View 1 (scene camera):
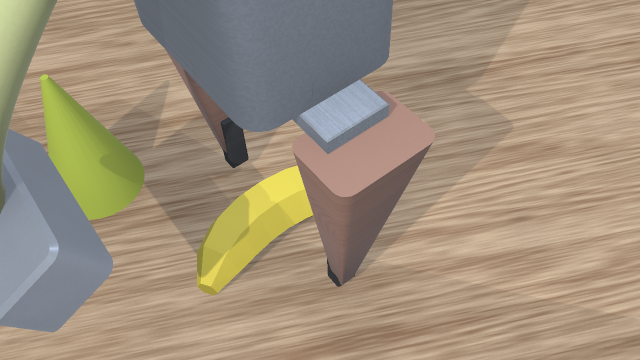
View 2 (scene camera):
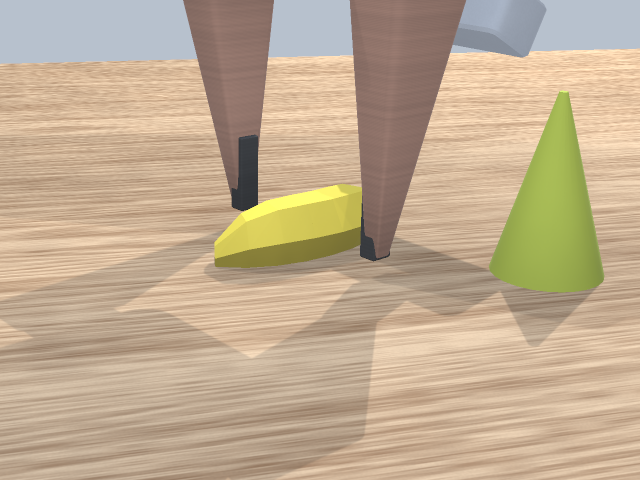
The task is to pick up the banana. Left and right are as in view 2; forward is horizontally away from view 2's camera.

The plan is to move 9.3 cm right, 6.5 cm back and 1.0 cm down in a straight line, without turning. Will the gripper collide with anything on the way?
Yes.
